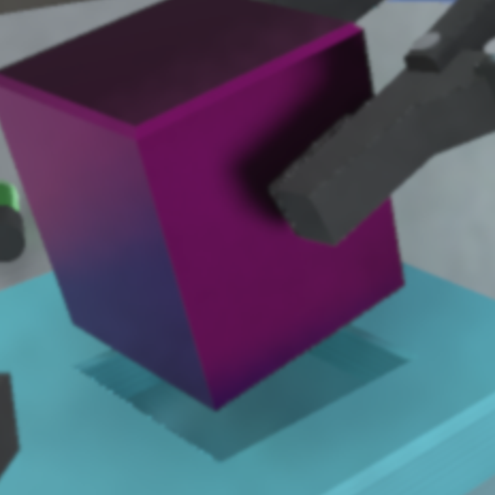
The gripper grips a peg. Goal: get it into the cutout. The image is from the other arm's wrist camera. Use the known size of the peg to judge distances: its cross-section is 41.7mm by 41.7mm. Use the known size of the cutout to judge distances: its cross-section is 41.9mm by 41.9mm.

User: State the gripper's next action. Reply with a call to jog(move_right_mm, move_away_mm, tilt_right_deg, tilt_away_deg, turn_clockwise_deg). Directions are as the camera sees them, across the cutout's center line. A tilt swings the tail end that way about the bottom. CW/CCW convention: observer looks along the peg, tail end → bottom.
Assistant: jog(0.0, 0.0, 7, 5, 0)

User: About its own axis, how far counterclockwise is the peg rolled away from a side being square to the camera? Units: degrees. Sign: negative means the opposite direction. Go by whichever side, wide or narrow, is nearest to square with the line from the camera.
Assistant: 31

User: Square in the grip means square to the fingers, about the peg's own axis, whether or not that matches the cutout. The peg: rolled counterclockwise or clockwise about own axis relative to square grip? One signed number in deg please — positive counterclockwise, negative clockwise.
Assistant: -1
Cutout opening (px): [244, 361]
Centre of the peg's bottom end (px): [238, 310]
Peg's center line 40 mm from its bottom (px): [182, 97]
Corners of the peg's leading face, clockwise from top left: [83, 328], [254, 230], [396, 292], [218, 411]
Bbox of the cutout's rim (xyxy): [79, 286, 411, 458]
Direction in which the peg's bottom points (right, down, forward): [0.14, 0.81, 0.57]

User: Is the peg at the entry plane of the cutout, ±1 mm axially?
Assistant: No
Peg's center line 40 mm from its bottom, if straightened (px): [211, 86]
